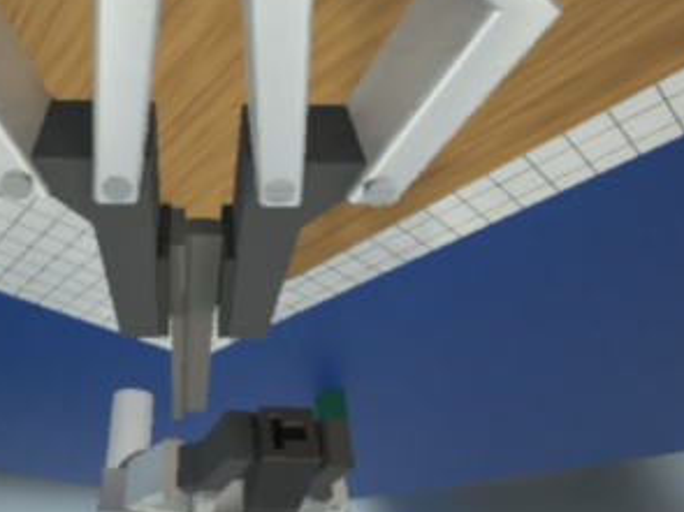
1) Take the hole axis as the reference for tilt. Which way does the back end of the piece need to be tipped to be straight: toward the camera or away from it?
The back end needs to be tipped away from the camera.
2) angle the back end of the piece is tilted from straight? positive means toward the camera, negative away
+6°
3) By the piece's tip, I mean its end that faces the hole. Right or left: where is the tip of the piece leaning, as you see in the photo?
left
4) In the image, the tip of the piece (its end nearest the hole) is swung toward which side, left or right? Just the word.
left
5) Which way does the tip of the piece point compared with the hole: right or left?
Left
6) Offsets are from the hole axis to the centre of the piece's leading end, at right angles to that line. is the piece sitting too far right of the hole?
no
